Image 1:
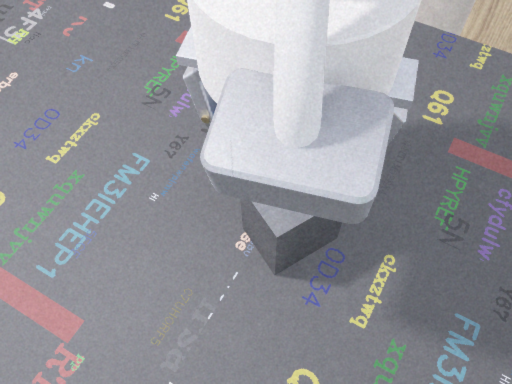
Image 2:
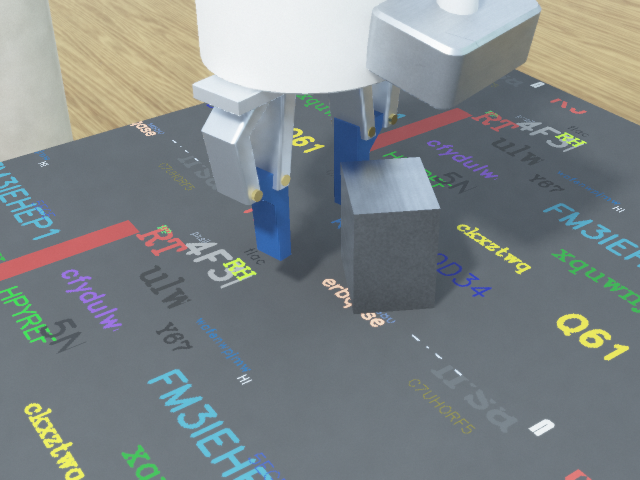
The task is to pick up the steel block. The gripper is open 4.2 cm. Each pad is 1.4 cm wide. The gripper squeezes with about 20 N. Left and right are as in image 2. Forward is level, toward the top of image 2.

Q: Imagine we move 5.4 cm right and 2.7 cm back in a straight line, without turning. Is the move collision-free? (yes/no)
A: no
